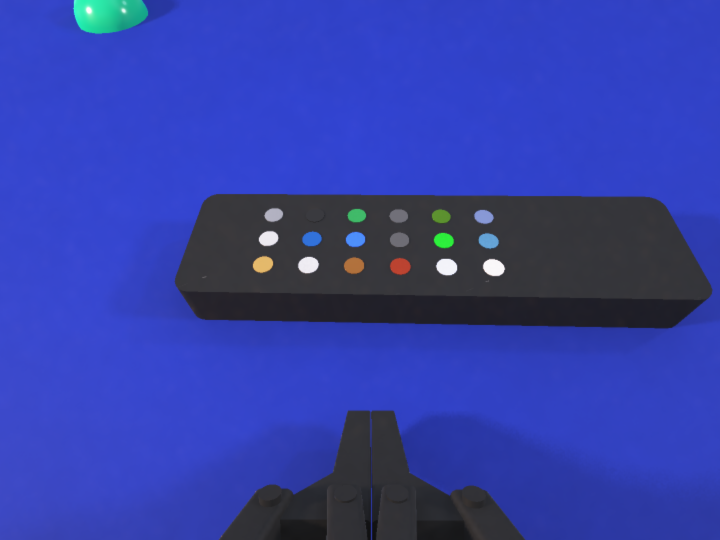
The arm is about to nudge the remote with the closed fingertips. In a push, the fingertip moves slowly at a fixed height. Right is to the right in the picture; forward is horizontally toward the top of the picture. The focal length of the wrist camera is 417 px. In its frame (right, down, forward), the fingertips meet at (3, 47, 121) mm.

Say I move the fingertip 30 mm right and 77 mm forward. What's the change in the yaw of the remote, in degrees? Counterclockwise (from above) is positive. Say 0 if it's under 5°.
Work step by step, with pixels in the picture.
The push goes from (370, 432) to (442, 232).
In the picture, it goes mostly up.
The center of mass is at (429, 256).
The push's line passes through the center of mass.
Pushing up, through the center of mass, slides it with almost no turn.
Answer: 0

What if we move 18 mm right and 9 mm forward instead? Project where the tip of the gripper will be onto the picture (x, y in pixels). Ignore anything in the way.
(430, 401)

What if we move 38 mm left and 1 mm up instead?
(239, 431)
